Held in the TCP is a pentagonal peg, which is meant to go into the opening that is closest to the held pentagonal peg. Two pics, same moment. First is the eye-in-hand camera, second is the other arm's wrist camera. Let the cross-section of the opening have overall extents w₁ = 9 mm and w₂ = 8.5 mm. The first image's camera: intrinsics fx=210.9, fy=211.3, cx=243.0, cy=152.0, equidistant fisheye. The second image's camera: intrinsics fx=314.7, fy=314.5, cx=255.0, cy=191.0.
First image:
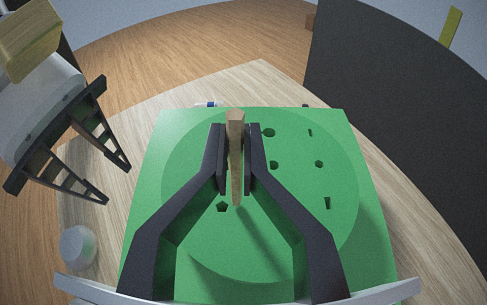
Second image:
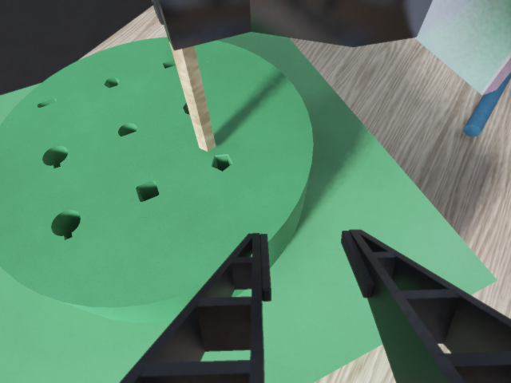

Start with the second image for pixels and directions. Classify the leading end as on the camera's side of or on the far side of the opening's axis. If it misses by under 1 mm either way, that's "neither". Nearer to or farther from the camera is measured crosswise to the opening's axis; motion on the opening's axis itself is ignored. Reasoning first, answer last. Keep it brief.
The second image: leading end at (207, 145), opening at (221, 162)
The first image: leading end at (236, 201), opening at (222, 207)
Let g be the gap along the axis, d the offset away from the second image's camera, and s the offset to the right in the second image
s ≈ -4.4 mm
In the second image it looks 9.1 mm out along the axis: 0.6 g + 0.8 d + 0.02 s = 9.1
In the first image it looks 10.4 mm across the axis (right is positive): 0.92 d - 0.4 s = 10.4
Solving: g = 2.8 mm, d = 9.4 mm
Answer: Far side
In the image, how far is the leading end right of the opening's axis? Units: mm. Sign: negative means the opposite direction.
-4.4
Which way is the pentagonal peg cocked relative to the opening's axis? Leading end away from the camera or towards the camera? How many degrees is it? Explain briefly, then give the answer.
If it were straight, the pentagonal peg would be seen about 40° from end-on
It's seen about 42° from end-on
Its rear end leans 42 - 40 = 2° away from the camera, so its leading end points towards the camera
Answer: Towards, 2 degrees
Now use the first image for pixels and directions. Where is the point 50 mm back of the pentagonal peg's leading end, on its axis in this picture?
(235, 161)
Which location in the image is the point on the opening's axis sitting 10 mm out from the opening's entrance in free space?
(220, 201)
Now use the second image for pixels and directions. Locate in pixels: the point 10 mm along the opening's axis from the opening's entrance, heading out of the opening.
(218, 148)
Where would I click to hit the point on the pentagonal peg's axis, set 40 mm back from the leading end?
(189, 71)
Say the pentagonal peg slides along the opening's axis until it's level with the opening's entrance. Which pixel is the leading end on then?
(208, 148)
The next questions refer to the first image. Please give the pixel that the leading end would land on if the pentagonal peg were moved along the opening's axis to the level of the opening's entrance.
(236, 203)
